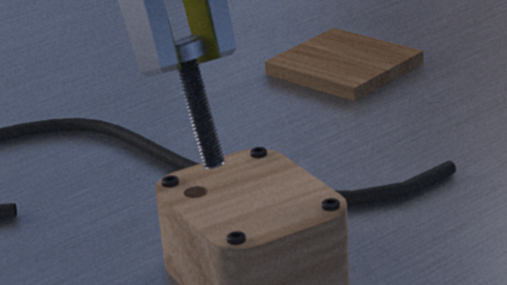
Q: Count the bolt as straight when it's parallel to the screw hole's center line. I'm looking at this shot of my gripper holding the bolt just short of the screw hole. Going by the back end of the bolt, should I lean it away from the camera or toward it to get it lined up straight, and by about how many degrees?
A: Toward the camera, 12°
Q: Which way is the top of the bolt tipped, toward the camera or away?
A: away
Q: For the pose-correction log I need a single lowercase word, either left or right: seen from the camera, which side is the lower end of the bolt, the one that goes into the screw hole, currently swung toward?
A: right
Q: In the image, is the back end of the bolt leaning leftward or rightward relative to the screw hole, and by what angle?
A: Leftward, 9°
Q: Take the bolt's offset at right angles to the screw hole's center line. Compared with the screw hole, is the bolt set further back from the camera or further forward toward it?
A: Further forward
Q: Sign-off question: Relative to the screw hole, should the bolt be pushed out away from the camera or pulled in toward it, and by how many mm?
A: Out away from the camera, 9.4 mm
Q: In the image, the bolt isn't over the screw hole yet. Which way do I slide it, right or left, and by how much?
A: Left, 5.7 mm
